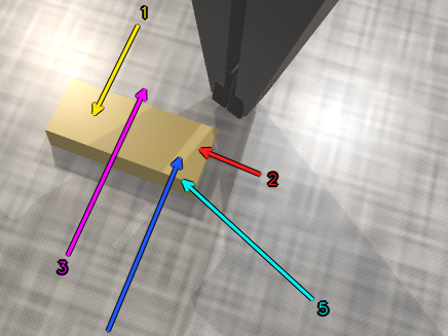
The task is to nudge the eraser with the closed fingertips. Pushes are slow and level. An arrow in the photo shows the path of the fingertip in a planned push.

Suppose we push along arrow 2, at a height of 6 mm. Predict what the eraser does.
It slides along with almost no turn.
